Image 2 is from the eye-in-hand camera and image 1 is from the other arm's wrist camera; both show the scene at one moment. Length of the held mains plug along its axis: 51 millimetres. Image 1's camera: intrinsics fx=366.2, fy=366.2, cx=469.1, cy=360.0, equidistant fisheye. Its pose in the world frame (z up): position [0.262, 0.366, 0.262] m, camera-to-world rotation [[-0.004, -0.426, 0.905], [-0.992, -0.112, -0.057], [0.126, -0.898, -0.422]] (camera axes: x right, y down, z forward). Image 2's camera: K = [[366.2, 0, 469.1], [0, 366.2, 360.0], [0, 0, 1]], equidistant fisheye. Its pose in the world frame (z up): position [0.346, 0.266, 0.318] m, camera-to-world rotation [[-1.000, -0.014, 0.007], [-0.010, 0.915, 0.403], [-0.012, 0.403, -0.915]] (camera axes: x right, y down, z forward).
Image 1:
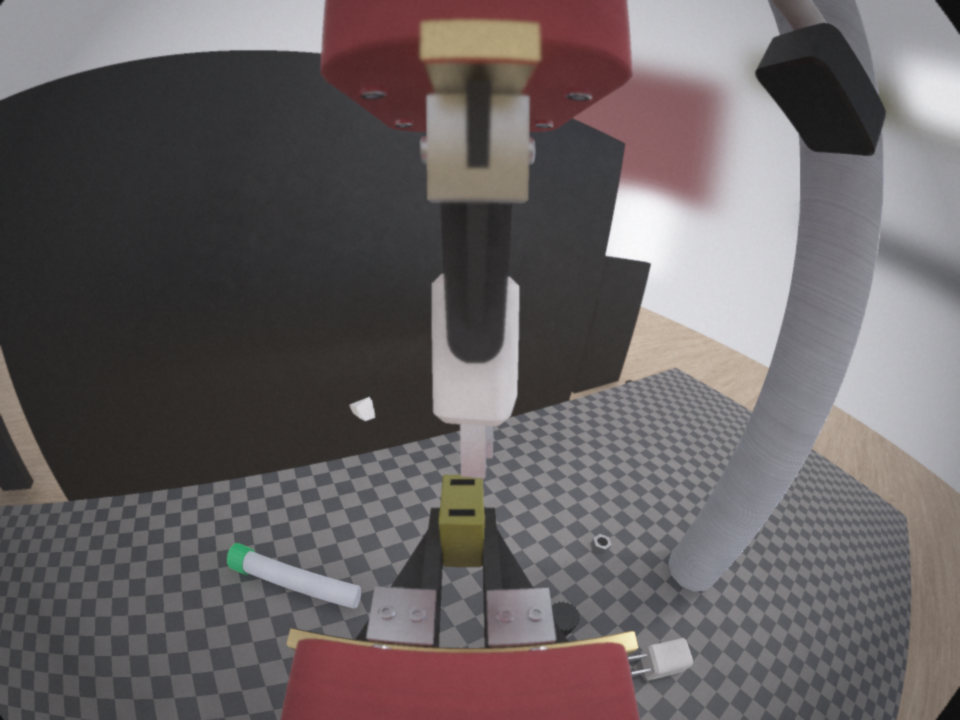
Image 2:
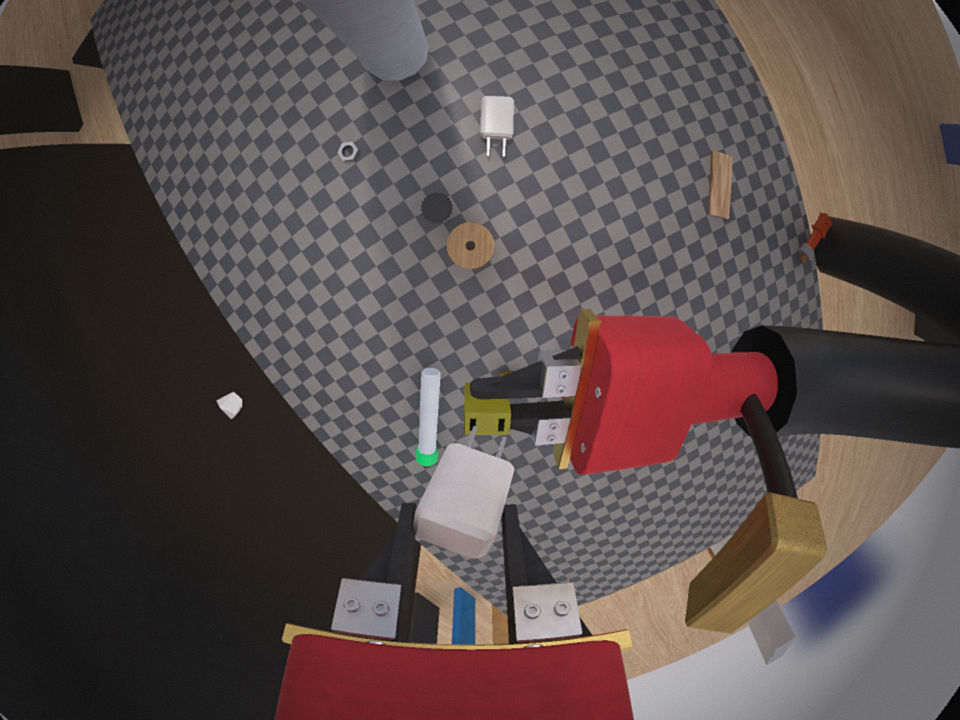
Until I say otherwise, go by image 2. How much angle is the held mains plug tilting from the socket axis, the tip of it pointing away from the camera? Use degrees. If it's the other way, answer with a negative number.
+2
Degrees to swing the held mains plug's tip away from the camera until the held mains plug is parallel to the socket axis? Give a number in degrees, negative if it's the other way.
-2
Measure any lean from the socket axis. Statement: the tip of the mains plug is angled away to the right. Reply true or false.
true
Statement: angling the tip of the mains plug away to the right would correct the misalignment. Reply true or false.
false
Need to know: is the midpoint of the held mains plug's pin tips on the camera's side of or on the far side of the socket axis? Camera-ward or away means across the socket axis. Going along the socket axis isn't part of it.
Camera's side
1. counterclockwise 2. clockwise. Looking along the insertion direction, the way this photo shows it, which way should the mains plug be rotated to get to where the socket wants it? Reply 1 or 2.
1
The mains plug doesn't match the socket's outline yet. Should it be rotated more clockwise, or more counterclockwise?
It should be rotated more counterclockwise.
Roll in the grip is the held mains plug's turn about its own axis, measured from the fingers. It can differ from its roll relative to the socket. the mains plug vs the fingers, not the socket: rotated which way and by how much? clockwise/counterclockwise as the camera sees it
clockwise, 12°
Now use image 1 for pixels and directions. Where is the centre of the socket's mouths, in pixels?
(462, 496)
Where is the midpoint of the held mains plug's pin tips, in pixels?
(477, 466)
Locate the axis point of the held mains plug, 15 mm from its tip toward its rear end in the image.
(478, 416)
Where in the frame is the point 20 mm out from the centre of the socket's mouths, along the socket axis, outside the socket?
(461, 446)
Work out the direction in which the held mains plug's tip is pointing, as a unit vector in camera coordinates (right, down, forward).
[0.00, 0.98, 0.17]
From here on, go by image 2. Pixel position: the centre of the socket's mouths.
(487, 424)
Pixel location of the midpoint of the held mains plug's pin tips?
(488, 436)
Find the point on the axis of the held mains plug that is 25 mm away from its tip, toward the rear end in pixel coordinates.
(472, 480)
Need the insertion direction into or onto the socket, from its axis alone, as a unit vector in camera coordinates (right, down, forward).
[0.00, -0.52, 0.86]
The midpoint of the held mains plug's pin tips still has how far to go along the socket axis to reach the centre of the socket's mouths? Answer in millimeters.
12.4 mm
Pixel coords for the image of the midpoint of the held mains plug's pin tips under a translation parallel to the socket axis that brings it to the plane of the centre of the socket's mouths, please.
(487, 417)
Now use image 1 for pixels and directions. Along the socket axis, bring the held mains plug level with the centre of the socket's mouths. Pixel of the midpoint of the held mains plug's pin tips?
(477, 496)
